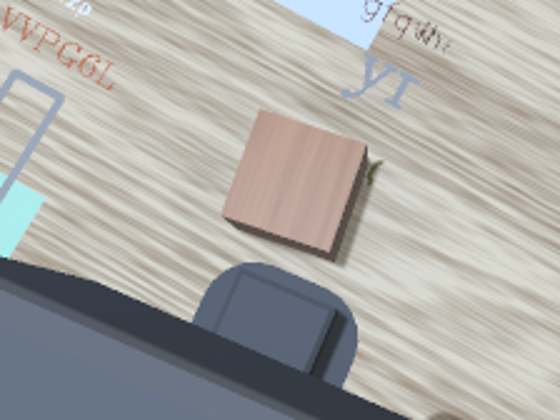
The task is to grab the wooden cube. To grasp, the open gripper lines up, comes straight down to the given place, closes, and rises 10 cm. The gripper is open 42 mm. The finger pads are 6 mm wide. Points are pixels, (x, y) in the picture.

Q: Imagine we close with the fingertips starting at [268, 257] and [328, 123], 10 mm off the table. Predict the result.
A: It's held firmly, and lifts cleanly.
